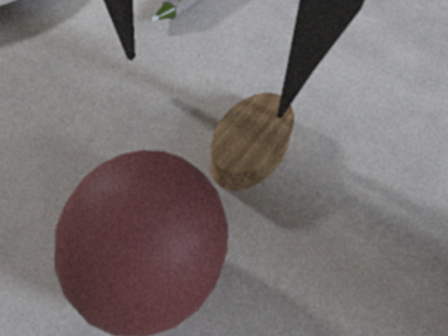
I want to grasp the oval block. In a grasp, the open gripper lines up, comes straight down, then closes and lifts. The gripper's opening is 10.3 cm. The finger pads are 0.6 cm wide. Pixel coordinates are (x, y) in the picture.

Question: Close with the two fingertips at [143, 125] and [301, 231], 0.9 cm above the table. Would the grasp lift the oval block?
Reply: No
